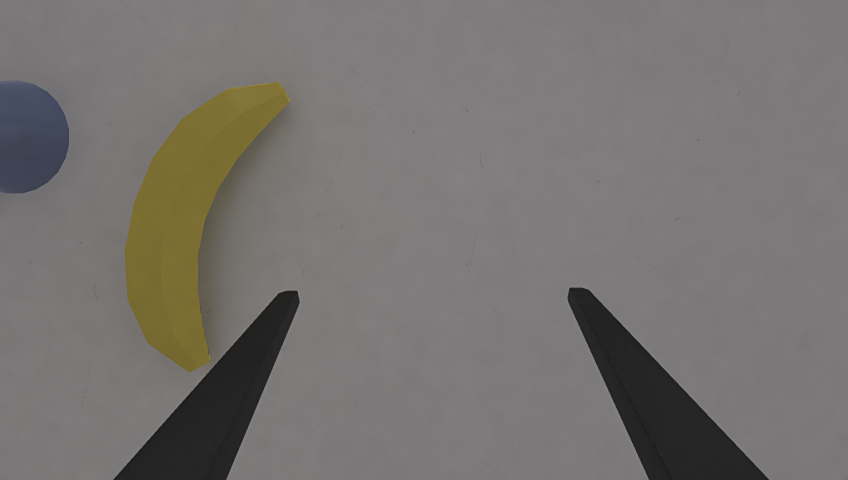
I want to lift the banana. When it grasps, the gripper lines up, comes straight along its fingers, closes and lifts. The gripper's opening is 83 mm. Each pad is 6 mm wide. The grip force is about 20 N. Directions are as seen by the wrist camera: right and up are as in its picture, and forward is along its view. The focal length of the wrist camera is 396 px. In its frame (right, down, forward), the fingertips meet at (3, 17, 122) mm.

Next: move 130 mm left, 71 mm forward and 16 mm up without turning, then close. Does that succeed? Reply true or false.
true
